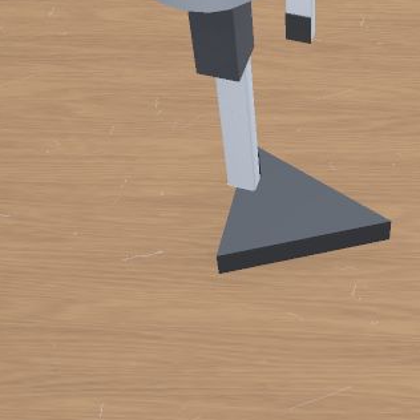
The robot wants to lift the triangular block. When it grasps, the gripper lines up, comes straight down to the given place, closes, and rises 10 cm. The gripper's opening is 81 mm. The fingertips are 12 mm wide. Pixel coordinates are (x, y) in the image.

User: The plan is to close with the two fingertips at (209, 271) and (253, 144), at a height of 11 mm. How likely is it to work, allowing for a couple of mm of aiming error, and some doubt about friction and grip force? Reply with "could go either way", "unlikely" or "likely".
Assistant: could go either way
